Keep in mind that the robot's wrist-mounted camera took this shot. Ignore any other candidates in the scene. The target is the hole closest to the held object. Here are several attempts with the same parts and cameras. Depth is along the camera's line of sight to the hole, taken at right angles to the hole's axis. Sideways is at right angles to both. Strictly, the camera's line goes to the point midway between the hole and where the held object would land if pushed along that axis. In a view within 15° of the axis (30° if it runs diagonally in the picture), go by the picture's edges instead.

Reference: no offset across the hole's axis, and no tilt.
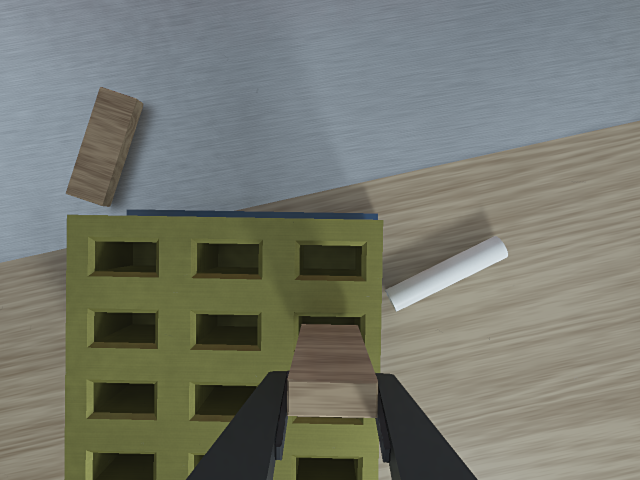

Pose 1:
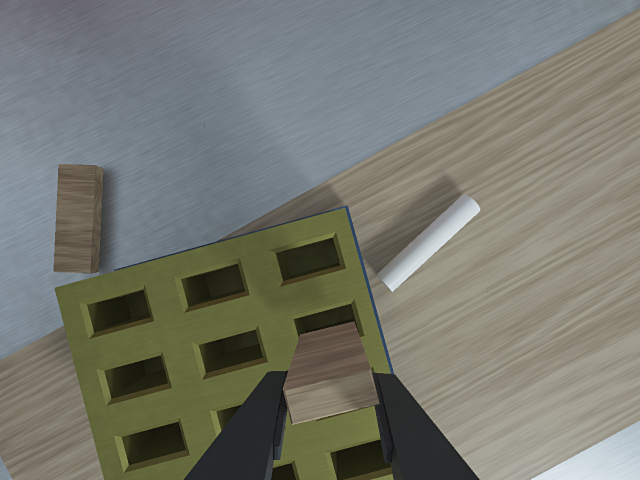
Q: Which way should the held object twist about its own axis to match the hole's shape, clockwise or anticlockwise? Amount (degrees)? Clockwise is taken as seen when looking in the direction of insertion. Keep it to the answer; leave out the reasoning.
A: Anticlockwise, 1 deg
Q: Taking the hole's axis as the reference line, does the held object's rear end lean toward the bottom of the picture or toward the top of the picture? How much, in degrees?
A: 0 deg
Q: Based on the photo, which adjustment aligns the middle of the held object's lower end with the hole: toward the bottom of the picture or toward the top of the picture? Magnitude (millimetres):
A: Up, 3.0 mm
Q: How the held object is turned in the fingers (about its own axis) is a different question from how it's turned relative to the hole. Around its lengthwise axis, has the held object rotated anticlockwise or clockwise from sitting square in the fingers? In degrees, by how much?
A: Anticlockwise, 15 deg
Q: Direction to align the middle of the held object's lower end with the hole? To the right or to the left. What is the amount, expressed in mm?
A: Left, 1.7 mm
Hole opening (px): (326, 326)
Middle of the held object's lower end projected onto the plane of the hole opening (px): (329, 332)
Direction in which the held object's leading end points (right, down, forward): [0.02, 0.02, 1.00]

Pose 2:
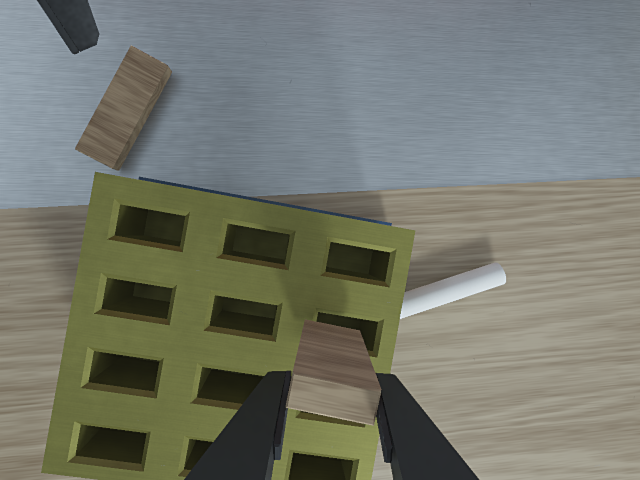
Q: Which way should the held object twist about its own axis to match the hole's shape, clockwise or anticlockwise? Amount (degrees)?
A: Anticlockwise, 1 deg
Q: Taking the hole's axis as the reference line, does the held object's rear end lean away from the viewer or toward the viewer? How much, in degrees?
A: Toward, 3 deg
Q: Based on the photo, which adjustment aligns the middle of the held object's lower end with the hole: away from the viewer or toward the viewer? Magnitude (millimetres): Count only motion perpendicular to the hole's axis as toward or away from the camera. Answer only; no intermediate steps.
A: Away, 3.9 mm
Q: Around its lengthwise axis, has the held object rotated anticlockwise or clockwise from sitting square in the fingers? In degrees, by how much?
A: Clockwise, 10 deg
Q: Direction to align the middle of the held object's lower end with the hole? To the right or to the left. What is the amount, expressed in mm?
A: Right, 6.8 mm
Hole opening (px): (346, 332)
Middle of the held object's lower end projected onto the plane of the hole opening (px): (328, 332)
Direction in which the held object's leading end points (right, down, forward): [0.01, -0.01, 1.00]

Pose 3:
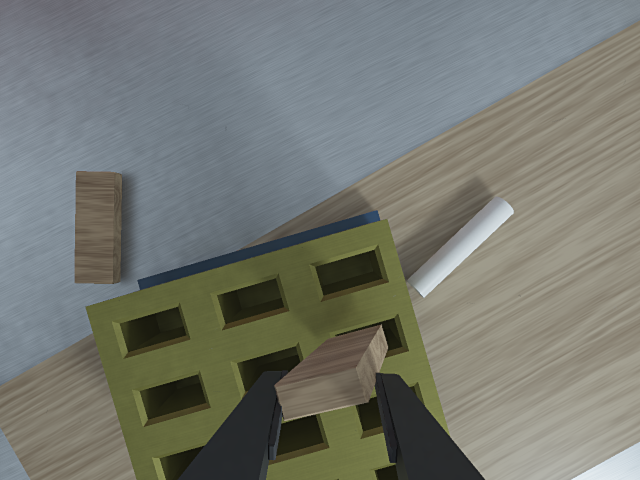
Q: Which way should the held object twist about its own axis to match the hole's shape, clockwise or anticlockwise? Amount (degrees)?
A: Clockwise, 1 deg
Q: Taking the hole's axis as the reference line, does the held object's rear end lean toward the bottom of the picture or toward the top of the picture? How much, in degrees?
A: Up, 3 deg
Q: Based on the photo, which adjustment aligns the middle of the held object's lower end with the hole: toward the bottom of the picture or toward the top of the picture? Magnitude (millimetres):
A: Down, 1.6 mm
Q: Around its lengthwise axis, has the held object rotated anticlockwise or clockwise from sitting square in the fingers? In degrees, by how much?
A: Anticlockwise, 18 deg
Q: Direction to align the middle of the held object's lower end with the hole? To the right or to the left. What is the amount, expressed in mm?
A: Right, 5.6 mm
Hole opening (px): (369, 341)
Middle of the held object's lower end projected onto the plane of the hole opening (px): (356, 338)
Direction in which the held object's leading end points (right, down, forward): [0.23, 0.04, 0.97]

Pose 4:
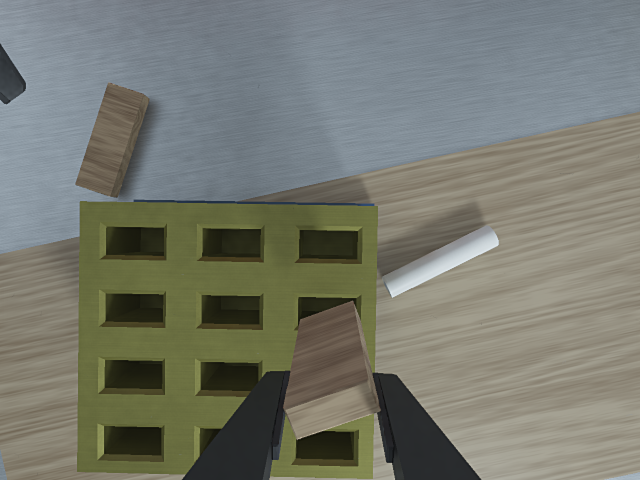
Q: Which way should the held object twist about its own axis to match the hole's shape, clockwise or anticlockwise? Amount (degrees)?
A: Clockwise, 22 deg
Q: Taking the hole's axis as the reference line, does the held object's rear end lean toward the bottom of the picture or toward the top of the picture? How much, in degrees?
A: Down, 8 deg
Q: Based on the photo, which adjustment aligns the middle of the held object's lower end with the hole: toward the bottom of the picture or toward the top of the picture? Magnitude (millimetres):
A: Down, 0.1 mm
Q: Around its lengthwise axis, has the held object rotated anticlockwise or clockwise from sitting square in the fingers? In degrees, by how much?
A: Anticlockwise, 22 deg
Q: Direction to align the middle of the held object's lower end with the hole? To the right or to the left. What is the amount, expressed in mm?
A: Left, 1.3 mm
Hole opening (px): (327, 312)
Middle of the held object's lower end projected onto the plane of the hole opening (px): (329, 312)
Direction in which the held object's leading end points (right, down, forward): [0.02, -0.16, 0.99]

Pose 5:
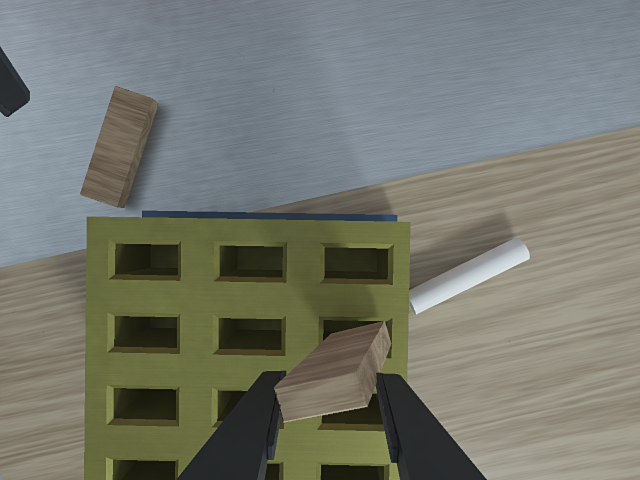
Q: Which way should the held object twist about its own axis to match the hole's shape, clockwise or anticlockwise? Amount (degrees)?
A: Clockwise, 17 deg
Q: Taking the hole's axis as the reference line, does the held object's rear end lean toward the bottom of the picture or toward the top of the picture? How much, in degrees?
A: Up, 1 deg
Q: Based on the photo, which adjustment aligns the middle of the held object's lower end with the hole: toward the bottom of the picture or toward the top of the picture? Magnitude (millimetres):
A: Down, 0.3 mm
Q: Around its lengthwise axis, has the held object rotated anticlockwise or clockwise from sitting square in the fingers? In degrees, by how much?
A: Anticlockwise, 17 deg
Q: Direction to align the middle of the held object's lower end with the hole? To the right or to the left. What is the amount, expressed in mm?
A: Left, 2.1 mm
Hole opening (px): (355, 337)
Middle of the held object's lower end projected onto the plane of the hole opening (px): (360, 336)
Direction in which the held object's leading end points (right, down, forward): [0.25, 0.00, 0.97]

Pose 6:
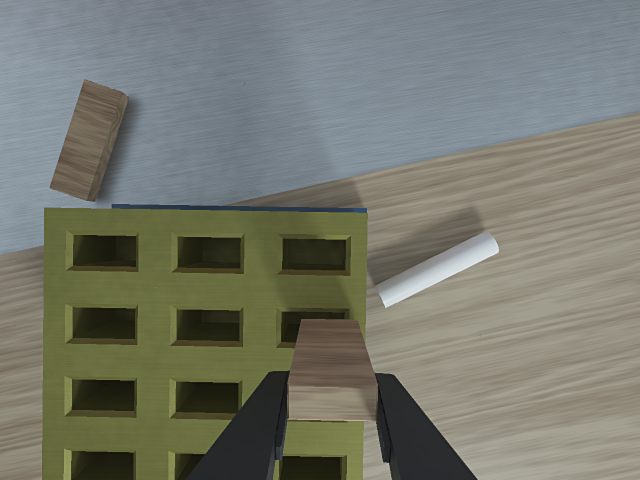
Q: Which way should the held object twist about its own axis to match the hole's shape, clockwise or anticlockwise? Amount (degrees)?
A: 0 deg
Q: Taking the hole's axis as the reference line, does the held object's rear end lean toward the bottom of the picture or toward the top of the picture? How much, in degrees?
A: Down, 3 deg
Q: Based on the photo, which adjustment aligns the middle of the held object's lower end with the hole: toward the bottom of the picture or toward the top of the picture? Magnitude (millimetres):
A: Up, 0.4 mm
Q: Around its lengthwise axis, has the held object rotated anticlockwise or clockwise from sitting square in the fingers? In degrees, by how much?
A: 0 deg
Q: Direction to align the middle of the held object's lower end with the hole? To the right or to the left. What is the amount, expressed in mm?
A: Left, 7.0 mm
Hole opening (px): (312, 328)
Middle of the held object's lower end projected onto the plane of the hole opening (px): (329, 329)
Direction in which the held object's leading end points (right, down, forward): [0.01, -0.06, 1.00]

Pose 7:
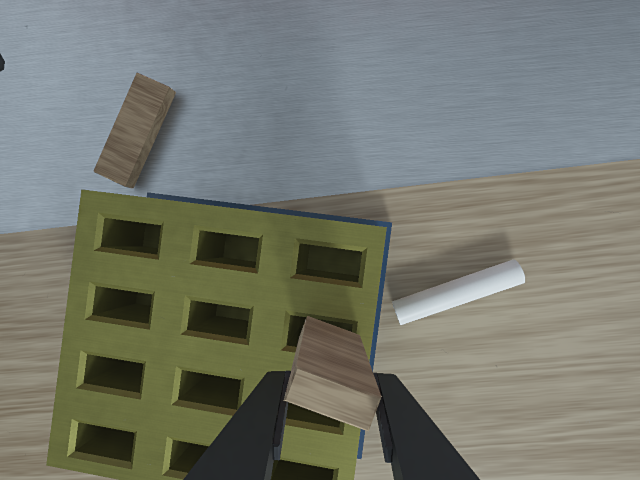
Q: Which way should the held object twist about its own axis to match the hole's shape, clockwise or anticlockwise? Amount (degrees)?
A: Anticlockwise, 13 deg
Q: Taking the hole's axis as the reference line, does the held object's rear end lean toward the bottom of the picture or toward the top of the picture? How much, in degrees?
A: Down, 1 deg
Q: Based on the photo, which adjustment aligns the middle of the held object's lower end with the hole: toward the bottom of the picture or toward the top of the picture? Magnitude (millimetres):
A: Down, 0.4 mm
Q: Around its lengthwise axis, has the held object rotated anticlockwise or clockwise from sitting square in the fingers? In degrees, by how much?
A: Clockwise, 19 deg
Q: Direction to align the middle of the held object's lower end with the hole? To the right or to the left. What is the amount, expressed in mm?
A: Left, 4.7 mm
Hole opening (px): (318, 335)
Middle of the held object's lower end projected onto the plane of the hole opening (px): (329, 335)
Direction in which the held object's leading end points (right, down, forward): [0.01, -0.01, 1.00]
